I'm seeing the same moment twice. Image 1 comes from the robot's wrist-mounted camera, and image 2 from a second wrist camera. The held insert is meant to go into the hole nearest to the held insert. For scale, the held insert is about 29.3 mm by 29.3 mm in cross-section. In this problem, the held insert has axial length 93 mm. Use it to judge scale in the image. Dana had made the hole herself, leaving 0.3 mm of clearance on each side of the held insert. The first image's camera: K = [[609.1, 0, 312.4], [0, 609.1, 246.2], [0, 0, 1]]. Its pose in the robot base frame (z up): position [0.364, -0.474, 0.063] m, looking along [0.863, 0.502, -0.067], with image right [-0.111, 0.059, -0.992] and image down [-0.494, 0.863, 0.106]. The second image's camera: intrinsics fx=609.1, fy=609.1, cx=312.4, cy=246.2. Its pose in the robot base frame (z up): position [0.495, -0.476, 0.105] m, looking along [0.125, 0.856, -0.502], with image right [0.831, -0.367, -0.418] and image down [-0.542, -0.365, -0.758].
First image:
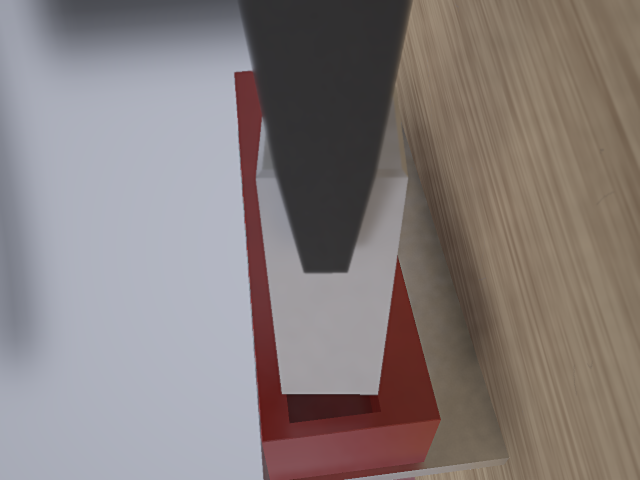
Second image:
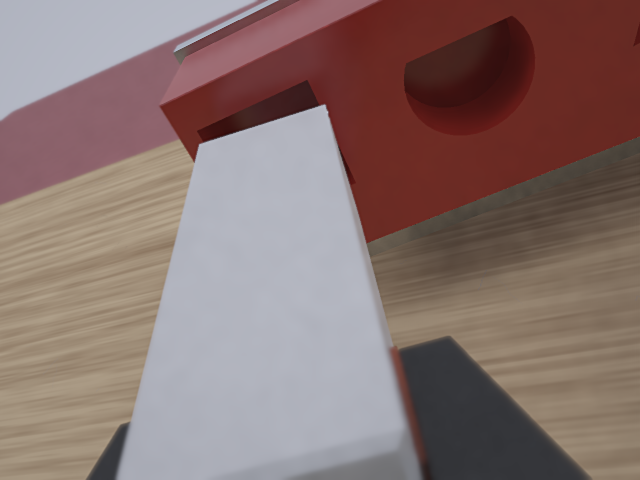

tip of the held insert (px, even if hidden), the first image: (329, 354)
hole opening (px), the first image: (329, 375)
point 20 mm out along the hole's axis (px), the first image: (329, 346)
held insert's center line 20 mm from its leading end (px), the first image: (329, 319)
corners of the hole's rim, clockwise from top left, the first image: (280, 341), (364, 331), (381, 411), (289, 423)
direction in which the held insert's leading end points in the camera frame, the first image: [0.02, 0.65, 0.76]
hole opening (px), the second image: (278, 157)
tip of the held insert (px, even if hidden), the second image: (282, 179)
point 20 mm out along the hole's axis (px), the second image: (276, 195)
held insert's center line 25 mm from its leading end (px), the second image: (285, 233)
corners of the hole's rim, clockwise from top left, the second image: (196, 130), (307, 79), (356, 183), (253, 225)
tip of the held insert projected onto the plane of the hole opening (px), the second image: (283, 156)
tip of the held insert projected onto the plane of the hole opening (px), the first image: (329, 371)
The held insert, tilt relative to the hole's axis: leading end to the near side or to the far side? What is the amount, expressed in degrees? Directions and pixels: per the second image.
far side, 1.3°
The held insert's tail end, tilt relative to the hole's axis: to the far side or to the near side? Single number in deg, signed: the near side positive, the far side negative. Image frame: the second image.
1.3
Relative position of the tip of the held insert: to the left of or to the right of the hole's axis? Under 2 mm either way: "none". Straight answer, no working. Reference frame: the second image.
none
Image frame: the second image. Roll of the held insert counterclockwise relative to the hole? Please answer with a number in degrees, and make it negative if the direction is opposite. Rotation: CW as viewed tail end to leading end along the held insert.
-7.8
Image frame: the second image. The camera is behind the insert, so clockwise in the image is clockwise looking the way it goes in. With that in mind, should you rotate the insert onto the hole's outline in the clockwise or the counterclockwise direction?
Rotate it in the counterclockwise direction.
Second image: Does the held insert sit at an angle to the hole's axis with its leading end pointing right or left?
left
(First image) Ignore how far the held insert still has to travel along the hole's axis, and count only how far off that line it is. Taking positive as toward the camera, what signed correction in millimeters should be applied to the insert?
+1.3 mm
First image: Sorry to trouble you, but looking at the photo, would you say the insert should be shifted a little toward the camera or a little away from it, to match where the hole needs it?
toward
